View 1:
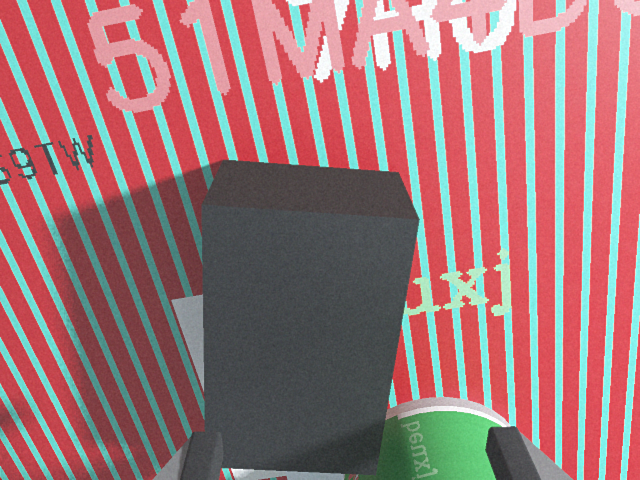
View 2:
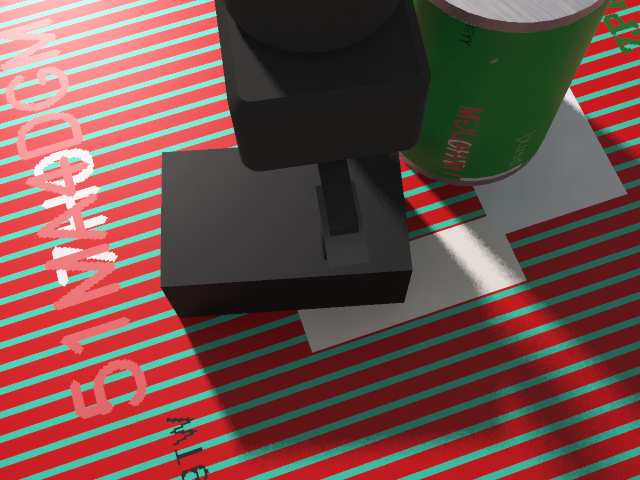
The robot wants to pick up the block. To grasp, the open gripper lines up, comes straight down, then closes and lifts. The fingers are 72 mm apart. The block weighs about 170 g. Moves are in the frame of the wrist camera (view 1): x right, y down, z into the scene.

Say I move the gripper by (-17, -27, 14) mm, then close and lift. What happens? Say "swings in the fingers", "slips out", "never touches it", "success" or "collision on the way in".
success
